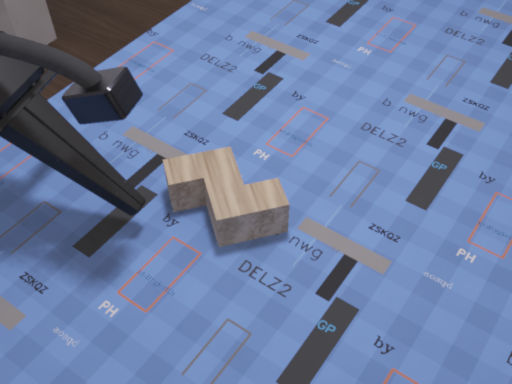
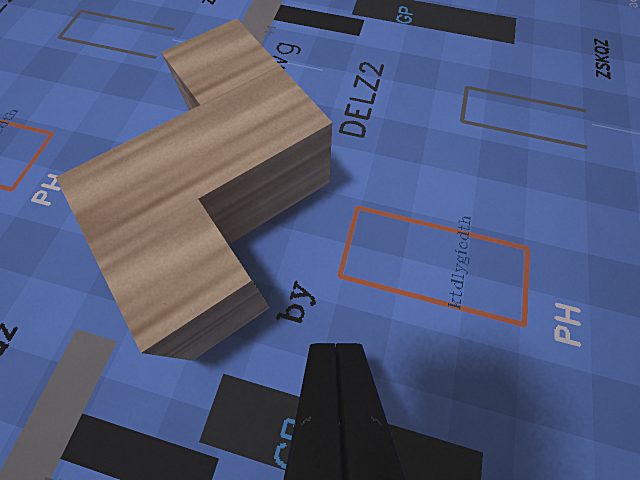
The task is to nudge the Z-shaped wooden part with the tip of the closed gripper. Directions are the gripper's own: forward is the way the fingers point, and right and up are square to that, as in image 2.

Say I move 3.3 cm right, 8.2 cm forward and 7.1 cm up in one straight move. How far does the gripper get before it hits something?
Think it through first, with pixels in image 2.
Path of the gripper's tip: (335, 358) to (417, 53)
Height above the table: 2.0 cm to 2.0 cm
Nothing is in the way.
Answer: All the way

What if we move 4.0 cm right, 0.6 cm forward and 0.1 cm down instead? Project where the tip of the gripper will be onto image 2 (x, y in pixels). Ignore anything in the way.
(481, 343)

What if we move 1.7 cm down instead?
(334, 403)

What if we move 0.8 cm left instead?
(302, 358)
